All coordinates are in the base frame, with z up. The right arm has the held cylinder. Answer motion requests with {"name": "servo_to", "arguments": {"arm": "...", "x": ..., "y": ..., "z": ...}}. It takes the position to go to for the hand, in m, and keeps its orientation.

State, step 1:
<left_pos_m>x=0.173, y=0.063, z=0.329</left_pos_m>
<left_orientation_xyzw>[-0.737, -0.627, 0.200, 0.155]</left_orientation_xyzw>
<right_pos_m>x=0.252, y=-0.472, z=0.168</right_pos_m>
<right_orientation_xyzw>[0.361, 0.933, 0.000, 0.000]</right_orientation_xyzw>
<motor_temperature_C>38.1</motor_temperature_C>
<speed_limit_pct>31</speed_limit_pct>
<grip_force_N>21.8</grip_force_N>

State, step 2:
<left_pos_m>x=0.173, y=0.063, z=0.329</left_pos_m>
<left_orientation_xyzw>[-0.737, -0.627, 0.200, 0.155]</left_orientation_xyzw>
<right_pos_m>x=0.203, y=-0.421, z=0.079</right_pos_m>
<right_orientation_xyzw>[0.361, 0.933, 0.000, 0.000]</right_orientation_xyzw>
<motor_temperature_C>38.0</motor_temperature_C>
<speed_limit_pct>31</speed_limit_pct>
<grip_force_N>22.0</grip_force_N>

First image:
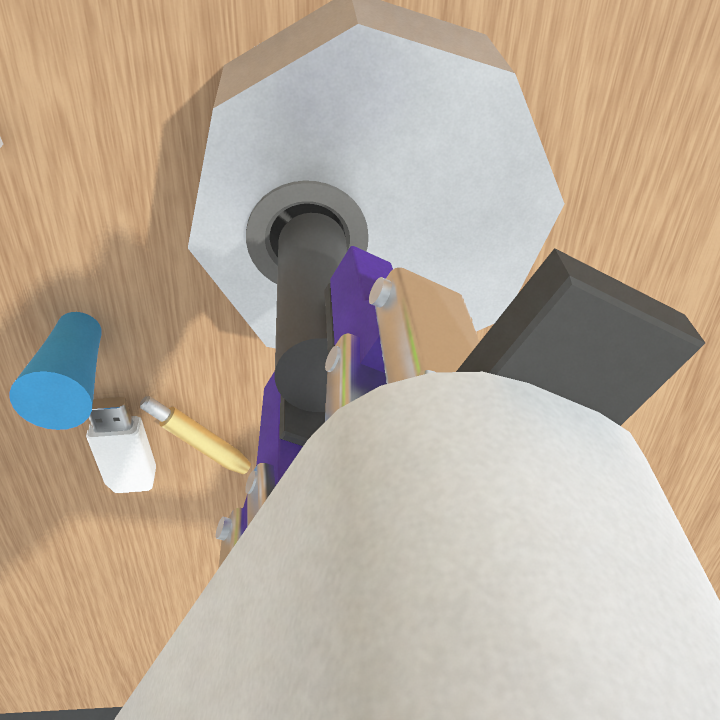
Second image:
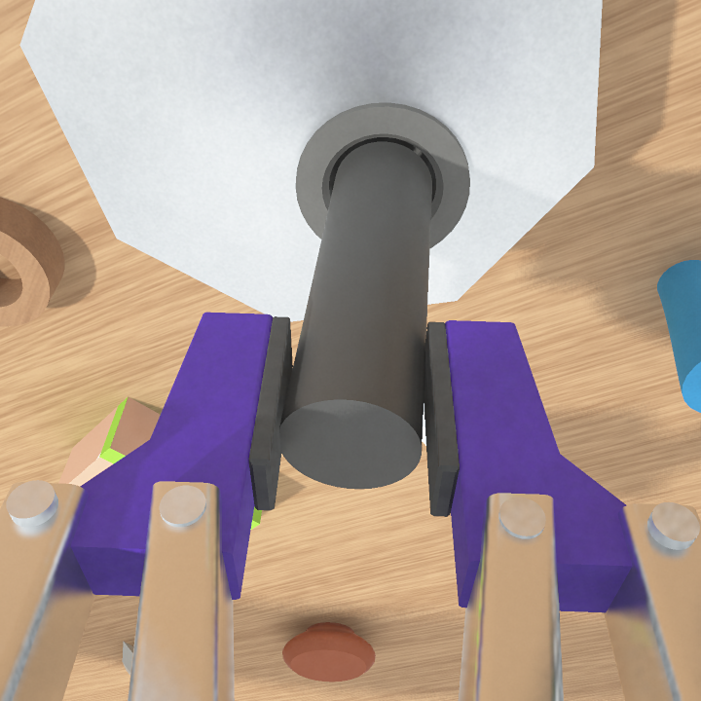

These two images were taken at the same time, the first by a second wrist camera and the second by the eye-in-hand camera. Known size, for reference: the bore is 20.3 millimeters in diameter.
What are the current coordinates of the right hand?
x=0.203, y=-0.421, z=0.079
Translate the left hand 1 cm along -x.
{"name": "servo_to", "arguments": {"arm": "left", "x": 0.163, "y": 0.063, "z": 0.329}}
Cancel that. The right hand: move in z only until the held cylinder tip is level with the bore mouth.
{"name": "servo_to", "arguments": {"arm": "right", "x": 0.203, "y": -0.421, "z": 0.078}}
